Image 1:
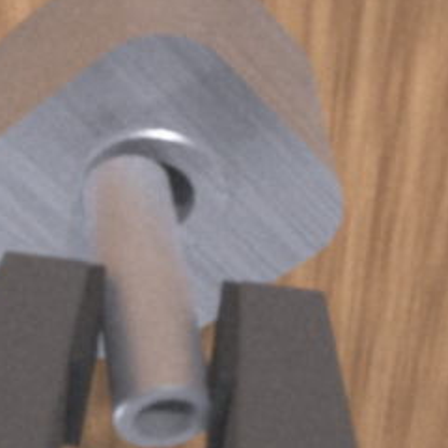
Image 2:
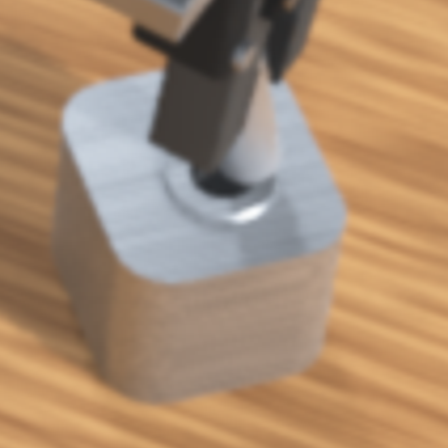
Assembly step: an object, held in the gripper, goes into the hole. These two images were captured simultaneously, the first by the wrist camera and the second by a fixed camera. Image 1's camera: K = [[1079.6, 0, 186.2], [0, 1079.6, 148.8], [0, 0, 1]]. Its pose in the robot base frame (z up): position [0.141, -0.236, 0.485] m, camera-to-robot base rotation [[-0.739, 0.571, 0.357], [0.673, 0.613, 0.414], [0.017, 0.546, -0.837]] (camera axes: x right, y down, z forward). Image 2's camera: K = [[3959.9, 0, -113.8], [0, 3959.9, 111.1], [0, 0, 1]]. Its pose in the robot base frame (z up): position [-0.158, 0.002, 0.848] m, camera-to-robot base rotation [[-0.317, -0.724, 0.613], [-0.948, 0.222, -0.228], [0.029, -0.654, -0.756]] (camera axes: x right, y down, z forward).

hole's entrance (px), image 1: (150, 198)
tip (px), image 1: (126, 187)
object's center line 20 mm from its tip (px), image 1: (150, 327)
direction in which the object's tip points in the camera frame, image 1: [-0.16, -0.66, 0.73]
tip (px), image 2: (249, 157)
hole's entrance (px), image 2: (222, 173)
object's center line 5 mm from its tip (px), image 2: (246, 138)
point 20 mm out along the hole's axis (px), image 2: (235, 87)
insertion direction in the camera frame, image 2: [-0.03, 0.65, 0.76]
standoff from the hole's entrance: 2.4 mm
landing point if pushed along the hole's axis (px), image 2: (248, 168)
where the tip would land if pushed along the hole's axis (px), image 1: (126, 175)
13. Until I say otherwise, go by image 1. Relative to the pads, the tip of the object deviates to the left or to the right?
left
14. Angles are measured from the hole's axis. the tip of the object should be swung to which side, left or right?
right
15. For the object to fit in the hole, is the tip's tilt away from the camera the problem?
No
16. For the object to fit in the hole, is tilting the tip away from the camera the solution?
Yes
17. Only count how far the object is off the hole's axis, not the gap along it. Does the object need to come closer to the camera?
No.
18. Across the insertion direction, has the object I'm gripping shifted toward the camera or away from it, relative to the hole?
It has shifted toward the camera.
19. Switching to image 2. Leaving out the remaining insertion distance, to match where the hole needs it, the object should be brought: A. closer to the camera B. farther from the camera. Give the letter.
A
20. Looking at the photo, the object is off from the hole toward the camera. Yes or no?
No
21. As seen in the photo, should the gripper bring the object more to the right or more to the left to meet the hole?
It should bring it more to the left.
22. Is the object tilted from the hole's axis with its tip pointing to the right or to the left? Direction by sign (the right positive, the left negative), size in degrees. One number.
11
